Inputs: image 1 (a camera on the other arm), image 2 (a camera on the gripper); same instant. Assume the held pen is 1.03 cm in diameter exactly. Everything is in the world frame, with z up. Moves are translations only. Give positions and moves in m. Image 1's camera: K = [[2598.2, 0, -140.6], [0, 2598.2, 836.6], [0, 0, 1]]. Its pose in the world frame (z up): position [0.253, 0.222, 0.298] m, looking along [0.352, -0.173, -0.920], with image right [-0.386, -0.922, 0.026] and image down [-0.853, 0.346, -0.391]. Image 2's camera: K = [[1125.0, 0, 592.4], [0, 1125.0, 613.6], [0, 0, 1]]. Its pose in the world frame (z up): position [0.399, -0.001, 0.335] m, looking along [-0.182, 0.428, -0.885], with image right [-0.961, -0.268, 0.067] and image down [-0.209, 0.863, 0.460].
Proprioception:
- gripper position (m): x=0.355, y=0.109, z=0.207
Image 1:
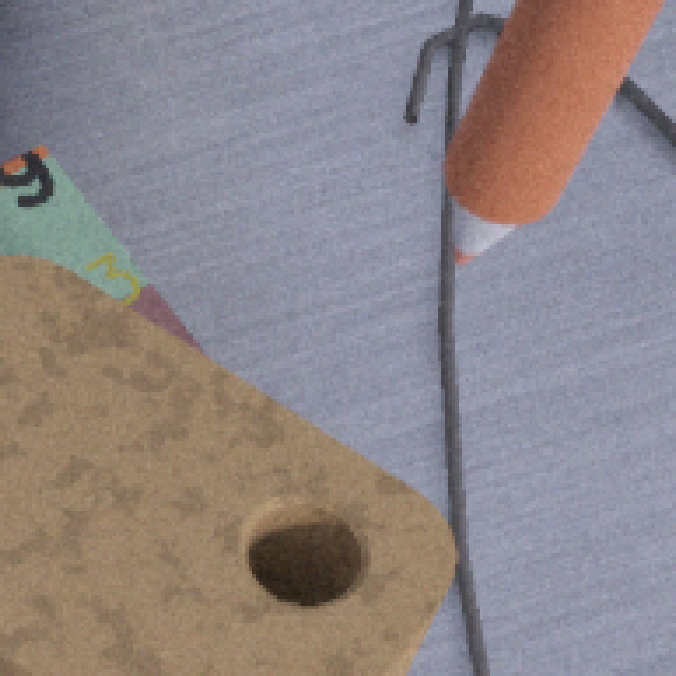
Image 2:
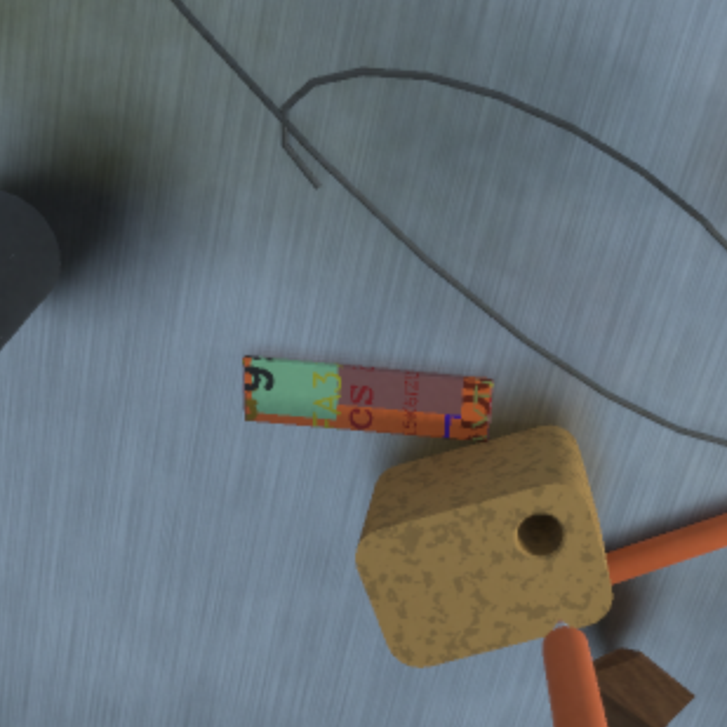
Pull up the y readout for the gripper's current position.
0.109 m
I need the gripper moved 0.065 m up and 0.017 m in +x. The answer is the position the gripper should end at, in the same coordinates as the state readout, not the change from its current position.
x=0.372, y=0.109, z=0.272
